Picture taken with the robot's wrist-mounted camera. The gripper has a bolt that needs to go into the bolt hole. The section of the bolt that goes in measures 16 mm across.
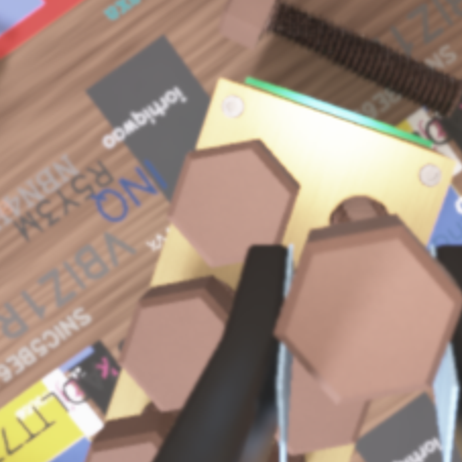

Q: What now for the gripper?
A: It's lined up and straight, so slide it straight in.
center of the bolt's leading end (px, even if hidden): (360, 225)
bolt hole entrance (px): (359, 224)
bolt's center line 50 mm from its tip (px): (364, 265)
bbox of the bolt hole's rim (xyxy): [328, 193, 391, 255]
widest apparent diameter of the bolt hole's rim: 63 px
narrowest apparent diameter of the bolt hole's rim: 62 px
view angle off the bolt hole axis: 9 deg
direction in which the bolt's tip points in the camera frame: [0.01, -0.08, 1.00]
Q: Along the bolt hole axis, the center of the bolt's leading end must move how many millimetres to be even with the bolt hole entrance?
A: Hard to tell from nearly end-on: roughly 0 to 19 mm. A look from the side would help.
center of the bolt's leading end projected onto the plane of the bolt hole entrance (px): (359, 224)
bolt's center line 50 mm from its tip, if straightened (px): (367, 265)
